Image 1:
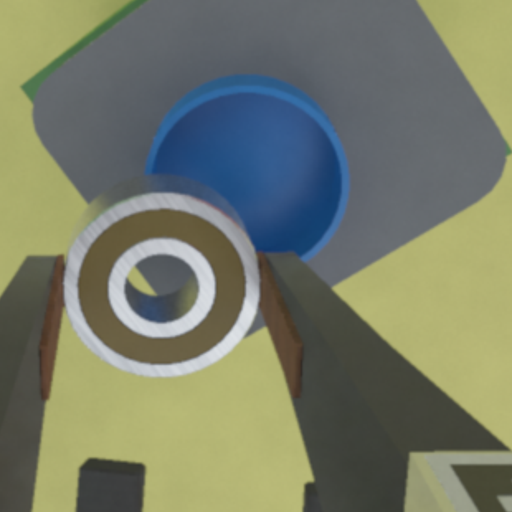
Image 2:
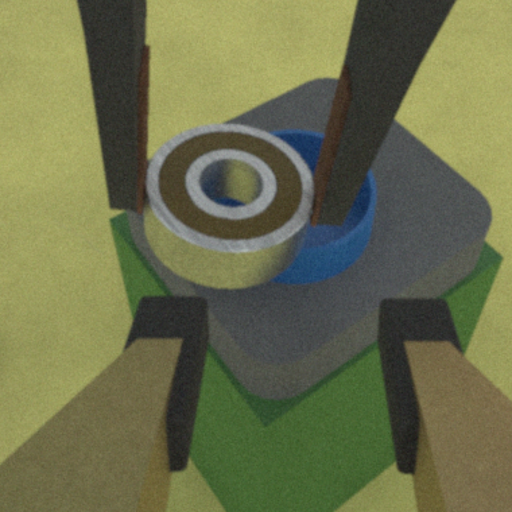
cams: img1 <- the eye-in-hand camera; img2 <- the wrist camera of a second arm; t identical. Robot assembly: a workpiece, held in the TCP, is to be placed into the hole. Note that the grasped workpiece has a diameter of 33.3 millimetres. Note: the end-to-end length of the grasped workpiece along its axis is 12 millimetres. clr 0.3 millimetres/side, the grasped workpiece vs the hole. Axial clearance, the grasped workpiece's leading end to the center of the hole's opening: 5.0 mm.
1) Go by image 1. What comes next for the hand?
Swing the workpiece's rear end 7 degrees left, pivoting on its leading end. Move the workpiece 13.8 mm right and 14.5 mm closer to the camera. Then slide it straight in.
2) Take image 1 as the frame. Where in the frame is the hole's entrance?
(245, 186)
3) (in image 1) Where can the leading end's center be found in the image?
(158, 262)
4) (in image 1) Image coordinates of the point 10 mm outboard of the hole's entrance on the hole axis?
(245, 203)
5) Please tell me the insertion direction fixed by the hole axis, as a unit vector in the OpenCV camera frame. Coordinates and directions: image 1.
[0.13, -0.30, 0.94]
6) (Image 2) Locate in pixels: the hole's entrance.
(295, 187)
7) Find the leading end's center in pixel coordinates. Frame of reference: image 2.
(225, 220)
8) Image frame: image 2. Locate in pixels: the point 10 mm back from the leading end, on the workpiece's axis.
(230, 189)
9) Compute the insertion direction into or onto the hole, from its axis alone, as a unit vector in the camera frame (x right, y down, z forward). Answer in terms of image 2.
[-0.03, 0.68, 0.74]
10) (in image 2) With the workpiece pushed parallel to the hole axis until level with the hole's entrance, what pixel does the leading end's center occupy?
(226, 235)
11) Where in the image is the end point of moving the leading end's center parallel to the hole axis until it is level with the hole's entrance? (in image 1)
(161, 252)
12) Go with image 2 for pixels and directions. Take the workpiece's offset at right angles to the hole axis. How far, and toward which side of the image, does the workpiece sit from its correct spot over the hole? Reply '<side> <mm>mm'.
left 15.0mm
